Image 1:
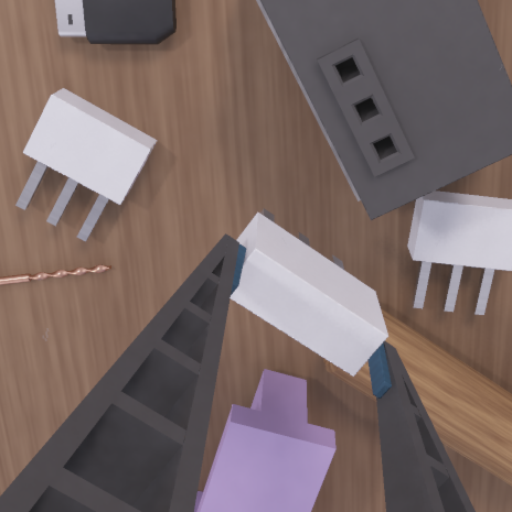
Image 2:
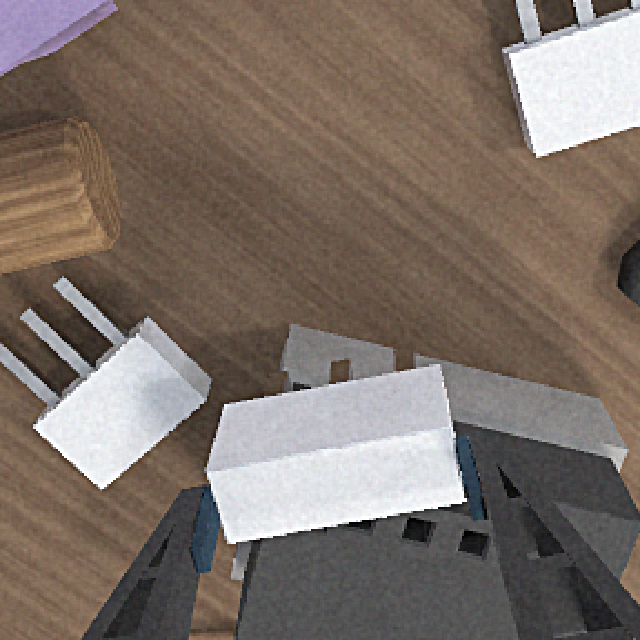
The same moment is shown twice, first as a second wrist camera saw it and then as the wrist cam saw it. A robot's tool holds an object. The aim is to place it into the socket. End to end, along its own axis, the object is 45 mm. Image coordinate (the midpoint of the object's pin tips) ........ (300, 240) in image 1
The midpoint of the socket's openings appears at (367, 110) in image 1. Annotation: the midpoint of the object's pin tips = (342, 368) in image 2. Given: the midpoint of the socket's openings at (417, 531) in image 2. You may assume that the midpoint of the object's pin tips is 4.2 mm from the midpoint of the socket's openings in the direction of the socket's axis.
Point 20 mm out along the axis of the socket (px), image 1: (374, 126)
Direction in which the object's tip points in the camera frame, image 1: [-0.04, -0.33, 0.94]
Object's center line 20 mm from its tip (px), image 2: (339, 414)
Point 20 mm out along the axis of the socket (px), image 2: (423, 587)
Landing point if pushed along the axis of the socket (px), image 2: (342, 360)
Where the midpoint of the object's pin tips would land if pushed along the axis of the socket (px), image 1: (299, 234)

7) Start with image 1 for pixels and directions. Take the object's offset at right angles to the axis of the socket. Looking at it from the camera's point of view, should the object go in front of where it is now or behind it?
front

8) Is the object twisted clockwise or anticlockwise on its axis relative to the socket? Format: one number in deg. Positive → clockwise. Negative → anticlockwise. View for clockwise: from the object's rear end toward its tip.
-26.6

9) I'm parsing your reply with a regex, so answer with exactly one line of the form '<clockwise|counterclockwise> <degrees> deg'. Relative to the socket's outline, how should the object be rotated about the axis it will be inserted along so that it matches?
clockwise 26.6 deg

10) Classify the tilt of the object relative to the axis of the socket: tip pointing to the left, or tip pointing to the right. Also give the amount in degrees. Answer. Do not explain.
1.6° left

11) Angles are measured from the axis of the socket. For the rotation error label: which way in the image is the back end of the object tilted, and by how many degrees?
Right, 1.6°
